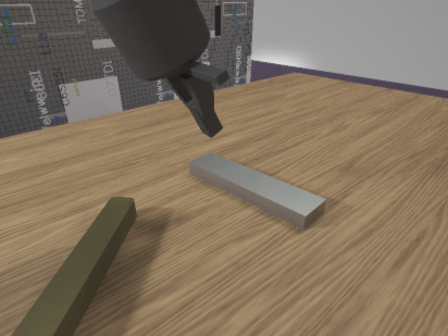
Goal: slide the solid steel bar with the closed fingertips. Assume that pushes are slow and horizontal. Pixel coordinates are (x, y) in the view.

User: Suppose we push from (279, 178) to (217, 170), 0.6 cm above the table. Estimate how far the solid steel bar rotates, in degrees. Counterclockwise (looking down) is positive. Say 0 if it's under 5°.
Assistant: 11
